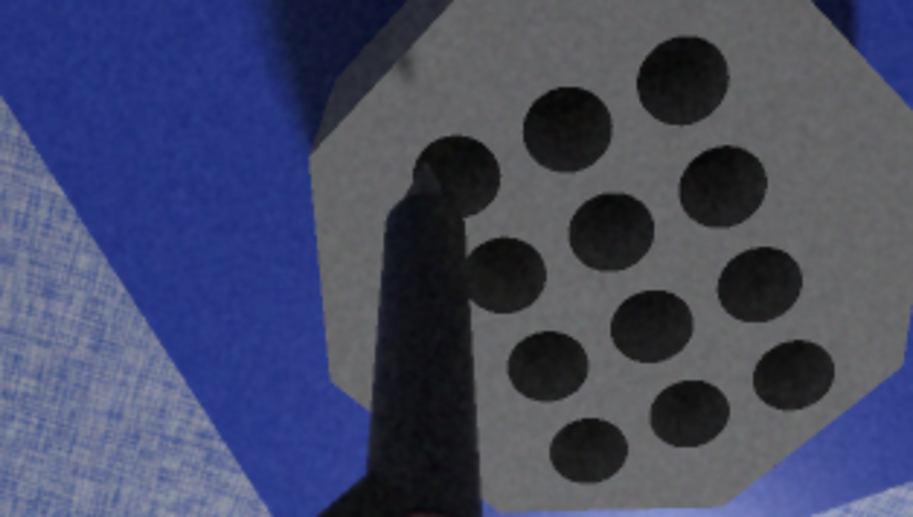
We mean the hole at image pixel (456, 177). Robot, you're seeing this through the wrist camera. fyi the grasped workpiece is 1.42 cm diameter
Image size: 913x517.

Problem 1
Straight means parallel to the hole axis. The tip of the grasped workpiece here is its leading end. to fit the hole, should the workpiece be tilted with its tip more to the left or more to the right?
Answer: right
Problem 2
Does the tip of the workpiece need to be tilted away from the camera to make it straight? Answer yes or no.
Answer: yes
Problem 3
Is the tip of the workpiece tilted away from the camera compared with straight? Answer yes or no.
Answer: no
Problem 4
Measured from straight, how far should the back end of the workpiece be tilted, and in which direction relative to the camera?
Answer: 1.9°, toward the camera
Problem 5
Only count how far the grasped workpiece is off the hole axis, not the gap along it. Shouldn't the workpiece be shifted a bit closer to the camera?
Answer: No
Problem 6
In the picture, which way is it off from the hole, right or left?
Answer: left
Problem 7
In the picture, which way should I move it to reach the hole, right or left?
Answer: right
